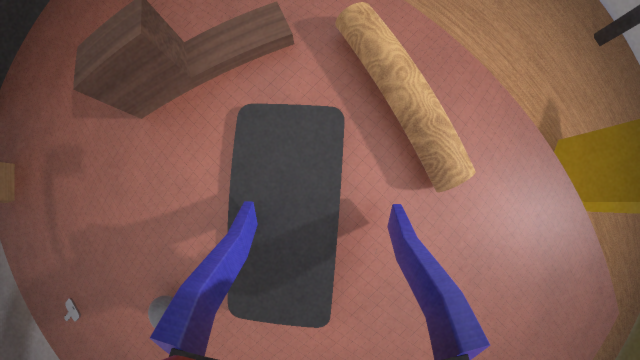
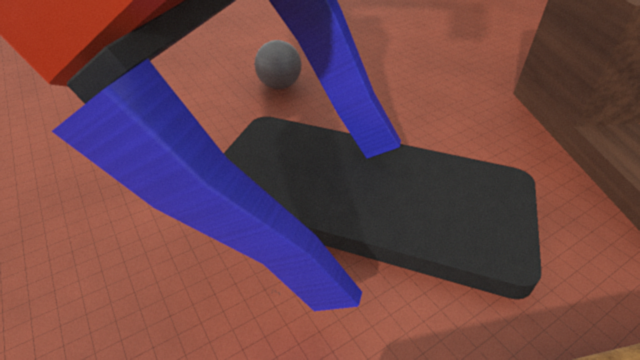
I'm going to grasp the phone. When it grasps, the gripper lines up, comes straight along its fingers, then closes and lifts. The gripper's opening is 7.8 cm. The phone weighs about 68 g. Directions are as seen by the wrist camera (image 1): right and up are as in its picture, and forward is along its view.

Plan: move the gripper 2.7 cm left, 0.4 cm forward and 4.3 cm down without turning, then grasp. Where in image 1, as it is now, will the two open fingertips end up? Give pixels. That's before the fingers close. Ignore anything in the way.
(220, 276) and (342, 284)

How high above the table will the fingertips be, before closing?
1.0 cm

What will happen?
It's held firmly, and lifts cleanly.

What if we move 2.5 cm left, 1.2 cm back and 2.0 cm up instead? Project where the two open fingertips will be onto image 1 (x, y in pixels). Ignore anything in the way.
(207, 179) and (349, 182)

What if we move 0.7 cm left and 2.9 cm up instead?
(243, 164) and (377, 166)

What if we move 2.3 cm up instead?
(255, 173) and (390, 176)
